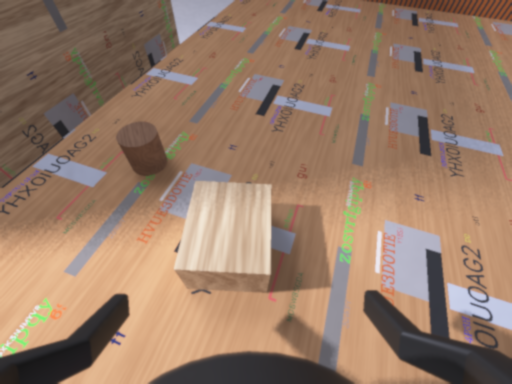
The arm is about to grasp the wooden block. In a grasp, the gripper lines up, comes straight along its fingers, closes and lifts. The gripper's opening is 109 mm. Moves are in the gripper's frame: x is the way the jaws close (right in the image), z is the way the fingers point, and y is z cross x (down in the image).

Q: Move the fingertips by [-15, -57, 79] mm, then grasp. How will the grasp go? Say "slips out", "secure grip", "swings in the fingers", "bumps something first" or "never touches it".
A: never touches it

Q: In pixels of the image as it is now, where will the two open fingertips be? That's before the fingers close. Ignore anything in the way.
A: [154, 170] and [300, 171]

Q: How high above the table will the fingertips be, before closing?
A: 56 mm

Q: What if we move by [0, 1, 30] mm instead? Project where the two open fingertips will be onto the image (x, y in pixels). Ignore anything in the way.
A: [154, 276] and [340, 273]

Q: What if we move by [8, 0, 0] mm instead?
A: [147, 306] and [380, 302]
